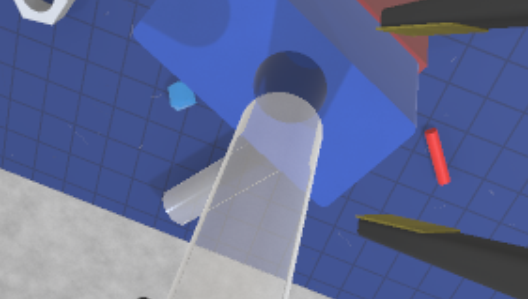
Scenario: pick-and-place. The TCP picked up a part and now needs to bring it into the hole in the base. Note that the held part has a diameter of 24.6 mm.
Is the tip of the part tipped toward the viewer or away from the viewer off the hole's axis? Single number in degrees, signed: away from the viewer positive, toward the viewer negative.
-3

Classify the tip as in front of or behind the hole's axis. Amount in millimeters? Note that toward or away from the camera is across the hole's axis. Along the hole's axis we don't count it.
in front, 4.6 mm

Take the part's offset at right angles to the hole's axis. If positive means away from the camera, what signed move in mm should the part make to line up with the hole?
+4.6 mm

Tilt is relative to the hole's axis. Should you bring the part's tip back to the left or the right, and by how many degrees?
The right, 3°

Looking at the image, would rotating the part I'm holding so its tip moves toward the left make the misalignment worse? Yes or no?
Yes

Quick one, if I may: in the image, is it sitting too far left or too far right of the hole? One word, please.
right

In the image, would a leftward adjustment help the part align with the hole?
Yes

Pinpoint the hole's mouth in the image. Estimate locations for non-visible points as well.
x=289, y=88

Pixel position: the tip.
x=281, y=129

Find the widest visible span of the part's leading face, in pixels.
75 px

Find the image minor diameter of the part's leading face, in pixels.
66 px

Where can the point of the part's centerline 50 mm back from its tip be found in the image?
x=251, y=226

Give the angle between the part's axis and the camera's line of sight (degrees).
29 deg

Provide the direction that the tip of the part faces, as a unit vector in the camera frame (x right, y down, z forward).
[0.19, -0.61, 0.77]

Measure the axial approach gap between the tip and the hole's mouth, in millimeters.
41.7 mm

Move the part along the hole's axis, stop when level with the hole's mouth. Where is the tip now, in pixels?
x=302, y=79

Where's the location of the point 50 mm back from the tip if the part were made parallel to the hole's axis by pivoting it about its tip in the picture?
x=246, y=214
